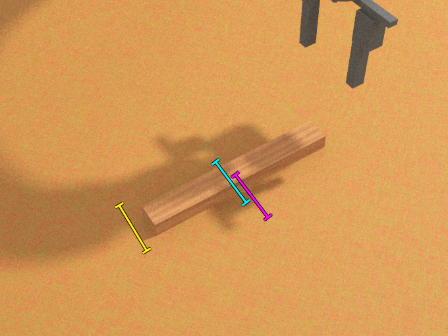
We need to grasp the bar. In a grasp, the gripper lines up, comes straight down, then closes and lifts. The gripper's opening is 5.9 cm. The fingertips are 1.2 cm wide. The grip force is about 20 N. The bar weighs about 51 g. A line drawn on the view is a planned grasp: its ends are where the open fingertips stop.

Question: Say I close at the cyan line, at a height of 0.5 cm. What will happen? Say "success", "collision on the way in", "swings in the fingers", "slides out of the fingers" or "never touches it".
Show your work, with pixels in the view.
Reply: Open fingertips: [215, 161] and [246, 202]
Way in: clear.
The fingers overlap it by 1.2 cm from their tips.
Width at the pads: 2.5 cm
Once gripped, the pads press on it head-on.
Weight: about 51 g
Center of mass: [237, 174], 0.9 cm horizontally from the middle of where it's gripped
The pads can hold that.
Answer: success
